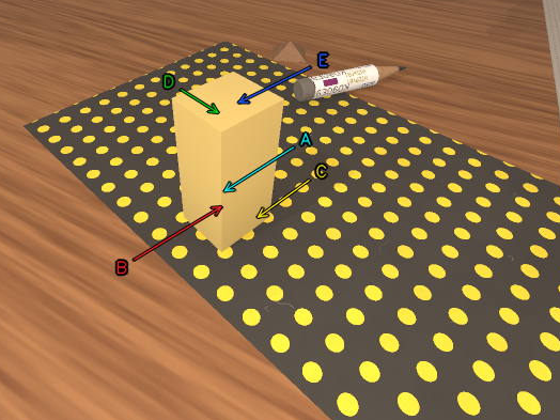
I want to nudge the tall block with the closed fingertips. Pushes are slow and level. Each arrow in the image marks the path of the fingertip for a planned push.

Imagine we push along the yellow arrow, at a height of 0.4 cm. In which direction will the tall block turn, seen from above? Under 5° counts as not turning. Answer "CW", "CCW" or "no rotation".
CW
